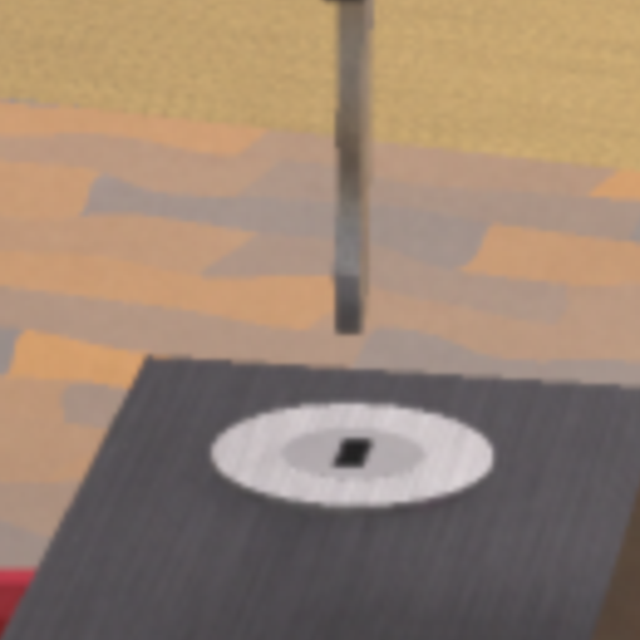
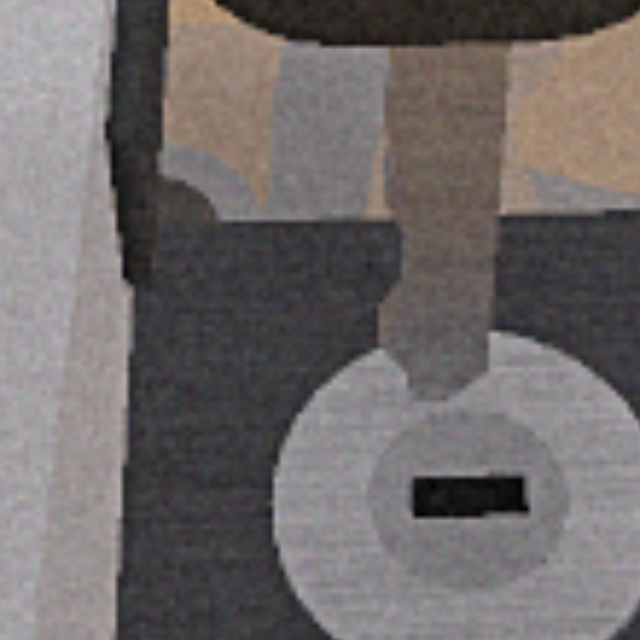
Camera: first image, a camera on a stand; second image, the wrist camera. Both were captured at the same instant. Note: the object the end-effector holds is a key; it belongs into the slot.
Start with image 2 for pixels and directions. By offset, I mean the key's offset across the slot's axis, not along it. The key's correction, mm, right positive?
3.1 mm

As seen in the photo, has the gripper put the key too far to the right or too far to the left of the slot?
It has put it too far to the left.
